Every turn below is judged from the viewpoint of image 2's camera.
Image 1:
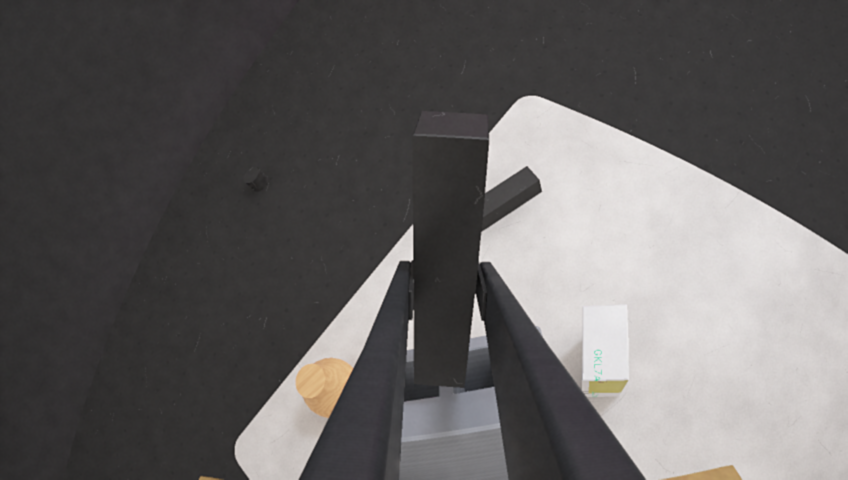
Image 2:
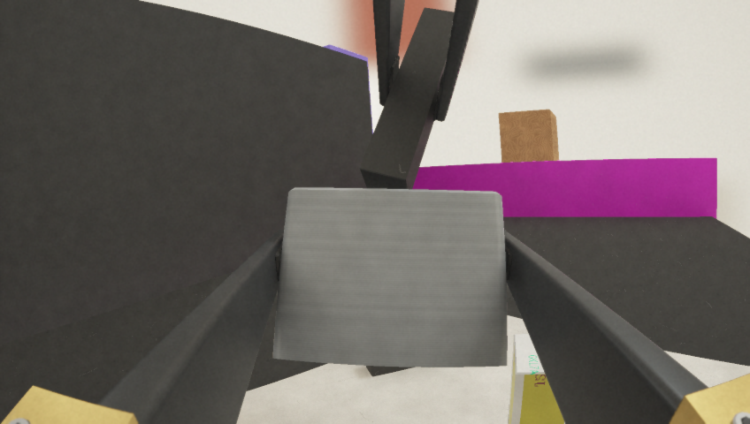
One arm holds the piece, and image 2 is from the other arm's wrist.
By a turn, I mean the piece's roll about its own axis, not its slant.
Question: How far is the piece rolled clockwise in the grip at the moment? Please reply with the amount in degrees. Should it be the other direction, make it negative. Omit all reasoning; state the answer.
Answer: -5.3
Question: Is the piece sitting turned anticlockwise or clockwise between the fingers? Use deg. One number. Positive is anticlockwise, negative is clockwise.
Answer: 5.3
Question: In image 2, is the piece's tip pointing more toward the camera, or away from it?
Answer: Toward
